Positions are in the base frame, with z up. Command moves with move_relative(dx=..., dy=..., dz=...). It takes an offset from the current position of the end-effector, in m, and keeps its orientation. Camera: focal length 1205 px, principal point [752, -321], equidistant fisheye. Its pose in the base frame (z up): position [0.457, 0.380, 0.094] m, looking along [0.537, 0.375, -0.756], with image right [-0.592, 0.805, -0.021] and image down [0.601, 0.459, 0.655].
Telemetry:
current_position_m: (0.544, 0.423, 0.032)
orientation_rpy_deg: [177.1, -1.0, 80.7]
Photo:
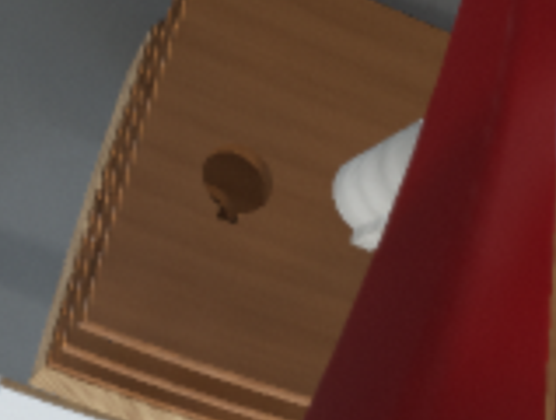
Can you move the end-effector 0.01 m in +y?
move_relative(dx=0.000, dy=0.010, dz=0.000)
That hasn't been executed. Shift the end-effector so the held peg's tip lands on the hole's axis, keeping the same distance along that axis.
move_relative(dx=0.000, dy=-0.010, dz=-0.007)
